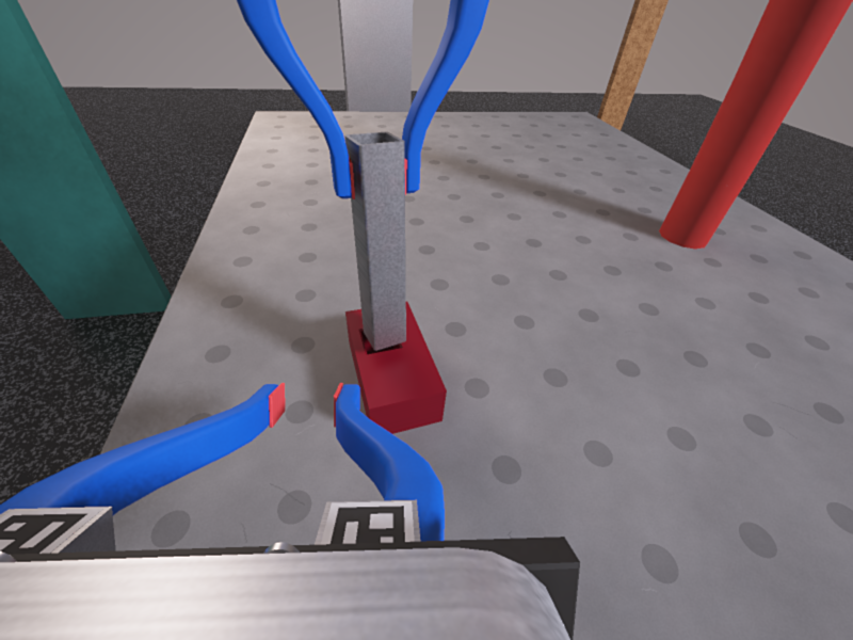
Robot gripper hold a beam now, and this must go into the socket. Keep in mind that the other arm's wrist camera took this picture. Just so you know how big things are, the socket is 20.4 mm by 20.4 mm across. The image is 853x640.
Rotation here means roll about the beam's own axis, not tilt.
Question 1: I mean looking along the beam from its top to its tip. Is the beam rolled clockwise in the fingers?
no
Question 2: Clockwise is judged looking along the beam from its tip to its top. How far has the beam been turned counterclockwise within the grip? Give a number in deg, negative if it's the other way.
-8.8
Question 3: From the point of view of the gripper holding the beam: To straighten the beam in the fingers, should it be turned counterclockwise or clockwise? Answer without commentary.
clockwise
